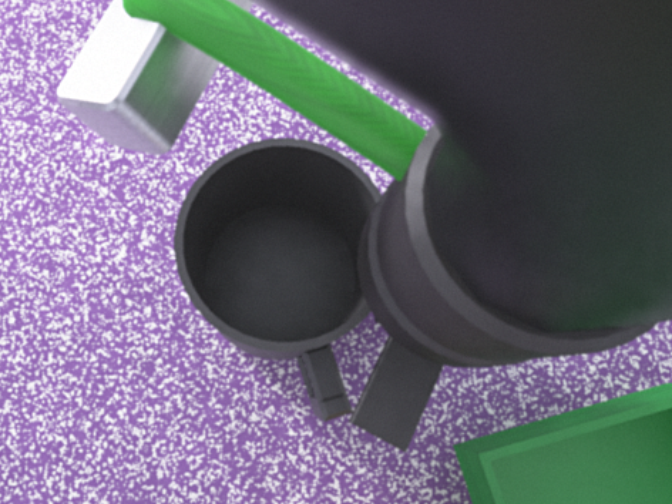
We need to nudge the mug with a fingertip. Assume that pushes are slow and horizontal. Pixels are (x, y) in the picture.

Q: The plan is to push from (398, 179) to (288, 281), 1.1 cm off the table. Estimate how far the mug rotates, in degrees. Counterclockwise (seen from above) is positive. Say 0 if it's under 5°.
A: 0
